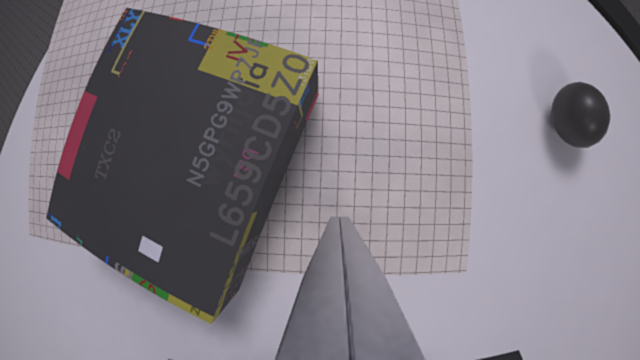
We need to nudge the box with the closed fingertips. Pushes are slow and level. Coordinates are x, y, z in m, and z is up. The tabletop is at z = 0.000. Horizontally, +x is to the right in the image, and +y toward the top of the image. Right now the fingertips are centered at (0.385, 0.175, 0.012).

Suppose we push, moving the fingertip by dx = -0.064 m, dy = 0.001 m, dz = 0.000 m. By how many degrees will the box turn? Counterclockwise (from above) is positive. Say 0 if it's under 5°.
-15

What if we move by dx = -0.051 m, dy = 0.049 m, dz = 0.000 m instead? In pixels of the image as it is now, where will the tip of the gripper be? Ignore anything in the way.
(249, 133)

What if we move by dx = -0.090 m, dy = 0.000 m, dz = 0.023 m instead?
(168, 223)

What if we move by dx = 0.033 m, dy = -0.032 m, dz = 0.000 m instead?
(395, 276)
